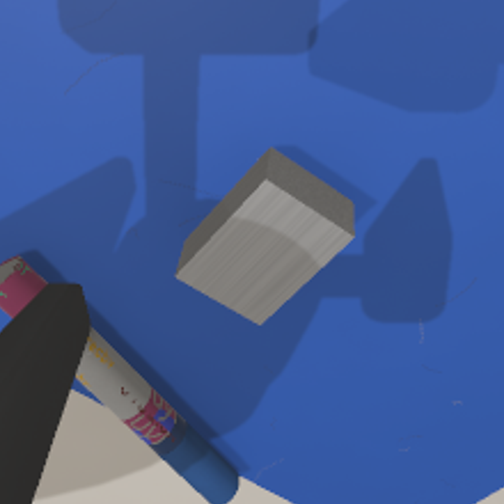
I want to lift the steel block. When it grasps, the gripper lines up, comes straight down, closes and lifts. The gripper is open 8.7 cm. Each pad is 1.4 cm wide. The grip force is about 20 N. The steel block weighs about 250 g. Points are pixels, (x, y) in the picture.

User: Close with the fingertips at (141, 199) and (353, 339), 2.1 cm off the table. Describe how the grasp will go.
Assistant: The fingers miss it, and close on air.
